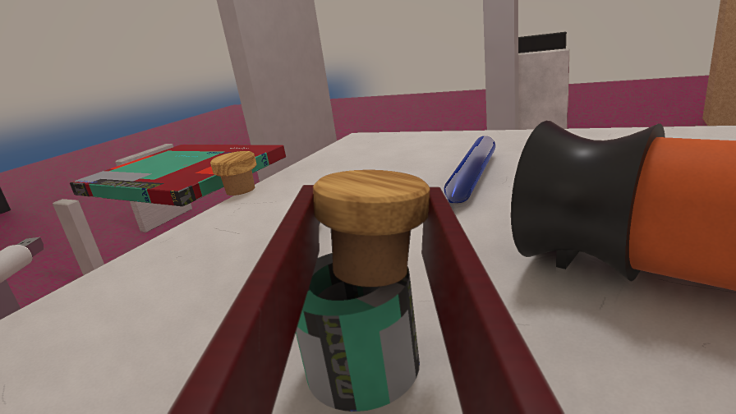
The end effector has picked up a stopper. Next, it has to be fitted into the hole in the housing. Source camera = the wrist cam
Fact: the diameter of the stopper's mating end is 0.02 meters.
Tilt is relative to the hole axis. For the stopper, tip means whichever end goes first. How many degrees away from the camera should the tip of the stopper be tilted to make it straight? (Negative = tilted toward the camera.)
3°
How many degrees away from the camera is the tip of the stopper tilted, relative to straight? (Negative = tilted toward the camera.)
-3°
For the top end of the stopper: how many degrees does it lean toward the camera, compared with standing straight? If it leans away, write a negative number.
-3°
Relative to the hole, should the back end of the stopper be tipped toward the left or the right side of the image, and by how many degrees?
Toward the left side, 9 degrees
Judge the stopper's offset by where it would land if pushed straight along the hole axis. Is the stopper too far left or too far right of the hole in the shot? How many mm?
Right, 6.1 mm
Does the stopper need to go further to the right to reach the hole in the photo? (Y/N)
N
